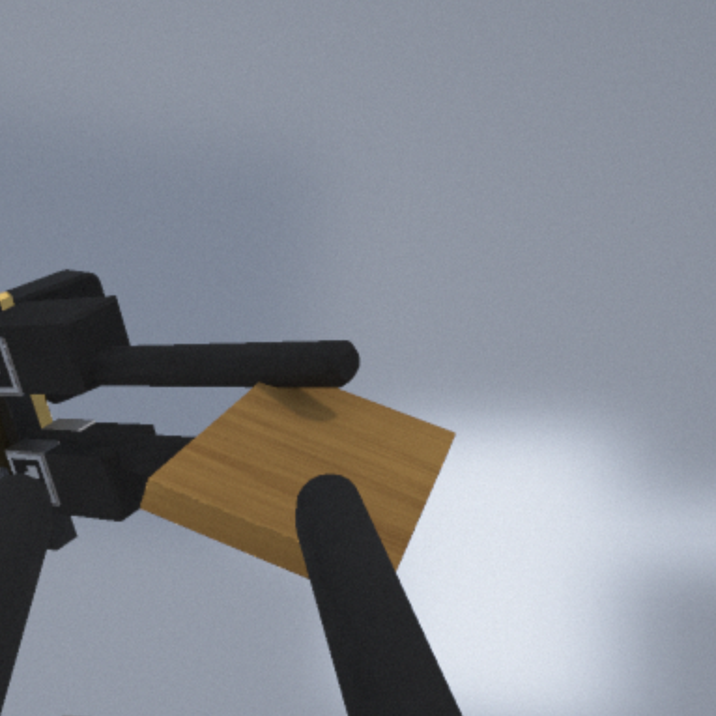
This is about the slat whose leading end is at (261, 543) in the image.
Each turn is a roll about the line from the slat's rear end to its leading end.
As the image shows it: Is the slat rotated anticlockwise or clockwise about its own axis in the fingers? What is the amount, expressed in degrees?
Clockwise, 29°
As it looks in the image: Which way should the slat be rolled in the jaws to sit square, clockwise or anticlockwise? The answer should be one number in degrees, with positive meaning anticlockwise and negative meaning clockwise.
+29
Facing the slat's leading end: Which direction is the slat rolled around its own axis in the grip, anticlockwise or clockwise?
Clockwise
